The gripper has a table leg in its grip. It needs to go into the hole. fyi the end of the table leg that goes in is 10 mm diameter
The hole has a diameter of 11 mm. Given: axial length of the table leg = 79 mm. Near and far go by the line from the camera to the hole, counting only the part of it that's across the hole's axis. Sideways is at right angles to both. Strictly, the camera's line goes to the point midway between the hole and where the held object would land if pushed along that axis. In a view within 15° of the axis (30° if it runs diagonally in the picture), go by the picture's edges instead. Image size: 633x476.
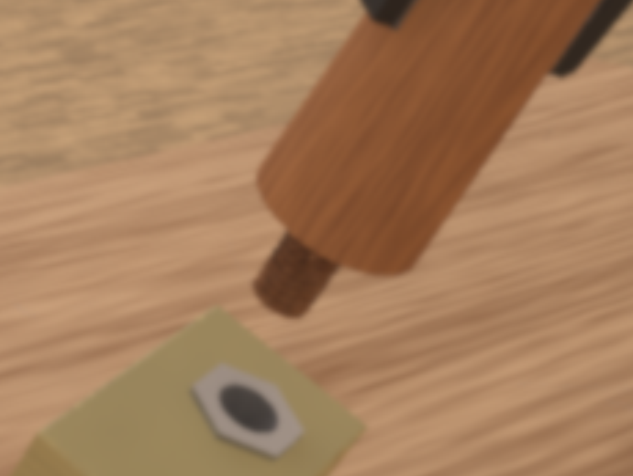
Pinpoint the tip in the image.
[278, 298]
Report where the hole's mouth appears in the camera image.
[248, 408]
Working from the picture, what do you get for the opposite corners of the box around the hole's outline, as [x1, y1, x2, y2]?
[219, 384, 278, 433]
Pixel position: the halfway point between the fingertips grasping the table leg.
[461, 39]
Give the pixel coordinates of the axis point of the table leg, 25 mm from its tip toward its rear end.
[363, 175]
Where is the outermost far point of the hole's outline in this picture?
[259, 393]
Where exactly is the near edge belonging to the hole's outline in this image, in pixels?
[237, 424]
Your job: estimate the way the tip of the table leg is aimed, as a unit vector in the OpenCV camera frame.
[-0.37, 0.69, 0.62]
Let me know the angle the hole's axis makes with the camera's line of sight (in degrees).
55
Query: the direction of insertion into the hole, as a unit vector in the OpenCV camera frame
[-0.37, 0.69, 0.62]
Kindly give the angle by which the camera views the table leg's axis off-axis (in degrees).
59
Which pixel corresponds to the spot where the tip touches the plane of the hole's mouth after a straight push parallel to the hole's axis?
[216, 388]
